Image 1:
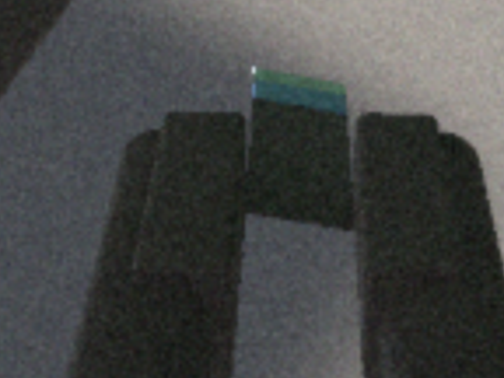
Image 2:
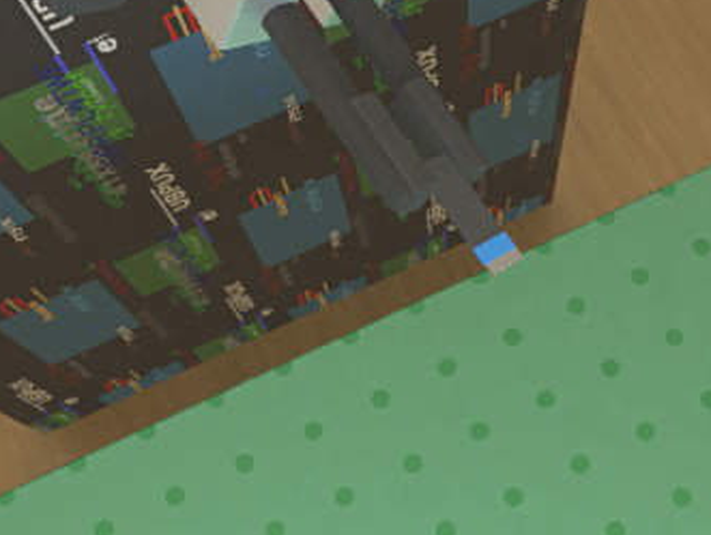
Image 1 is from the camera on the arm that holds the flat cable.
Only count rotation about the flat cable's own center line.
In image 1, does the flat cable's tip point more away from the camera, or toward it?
Away
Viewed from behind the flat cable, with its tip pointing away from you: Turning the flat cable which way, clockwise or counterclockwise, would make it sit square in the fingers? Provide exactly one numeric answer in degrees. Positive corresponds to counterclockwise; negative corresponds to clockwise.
10.6
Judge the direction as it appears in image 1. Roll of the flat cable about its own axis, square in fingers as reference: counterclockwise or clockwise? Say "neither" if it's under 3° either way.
Clockwise
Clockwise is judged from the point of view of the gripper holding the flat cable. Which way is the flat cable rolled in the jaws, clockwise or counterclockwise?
Clockwise
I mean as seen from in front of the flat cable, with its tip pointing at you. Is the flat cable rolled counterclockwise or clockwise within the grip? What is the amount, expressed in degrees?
10.6° counterclockwise
